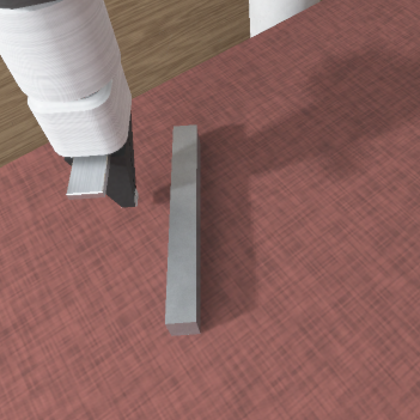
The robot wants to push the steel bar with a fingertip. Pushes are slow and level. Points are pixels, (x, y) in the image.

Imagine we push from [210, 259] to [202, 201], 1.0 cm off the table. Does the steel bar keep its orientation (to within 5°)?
Yes.
